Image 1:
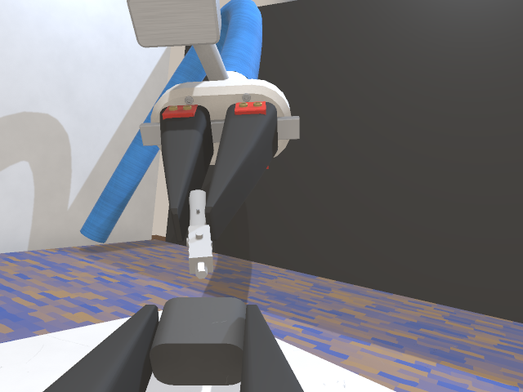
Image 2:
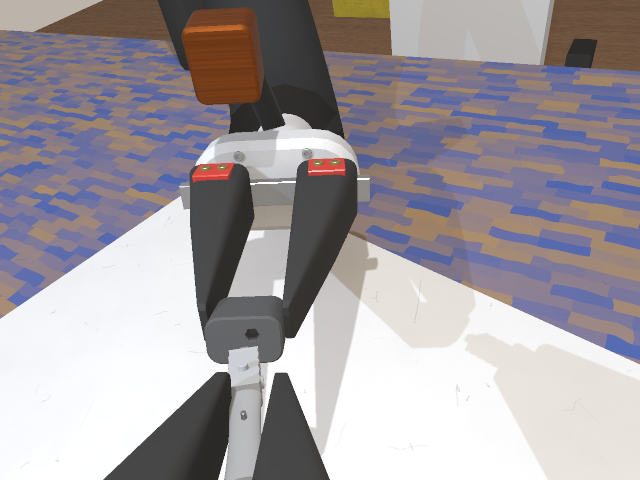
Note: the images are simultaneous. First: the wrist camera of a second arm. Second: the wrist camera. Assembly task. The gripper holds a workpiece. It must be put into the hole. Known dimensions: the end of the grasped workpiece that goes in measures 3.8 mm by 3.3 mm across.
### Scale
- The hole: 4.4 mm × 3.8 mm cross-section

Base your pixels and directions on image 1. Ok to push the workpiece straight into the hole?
No. Swing the workpiece's tail end 10° right, pivoting on its tip. Move the workpiece 0.6 mm right and 1.7 mm away from the camera. Then slide it straight in.
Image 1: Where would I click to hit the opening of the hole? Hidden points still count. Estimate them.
[196, 311]
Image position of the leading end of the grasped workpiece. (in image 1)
[201, 274]
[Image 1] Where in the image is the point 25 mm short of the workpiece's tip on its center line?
[199, 228]
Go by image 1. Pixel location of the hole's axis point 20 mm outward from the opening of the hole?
[205, 266]
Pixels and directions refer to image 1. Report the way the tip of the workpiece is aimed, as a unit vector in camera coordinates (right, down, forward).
[0.17, 0.51, -0.84]
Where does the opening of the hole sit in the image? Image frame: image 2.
[252, 335]
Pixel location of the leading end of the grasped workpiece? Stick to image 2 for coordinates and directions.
[244, 352]
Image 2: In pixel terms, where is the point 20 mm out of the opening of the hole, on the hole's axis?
[240, 370]
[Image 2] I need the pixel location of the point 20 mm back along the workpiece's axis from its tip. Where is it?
[244, 390]
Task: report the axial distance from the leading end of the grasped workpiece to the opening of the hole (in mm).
13.4
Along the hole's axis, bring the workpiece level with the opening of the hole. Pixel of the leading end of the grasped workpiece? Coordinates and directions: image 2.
[252, 329]
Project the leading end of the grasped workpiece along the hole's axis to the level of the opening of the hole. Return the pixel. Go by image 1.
[195, 306]
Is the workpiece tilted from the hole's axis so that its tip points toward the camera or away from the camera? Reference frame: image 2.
away
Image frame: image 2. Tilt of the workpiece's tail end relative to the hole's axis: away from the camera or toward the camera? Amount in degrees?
6° toward
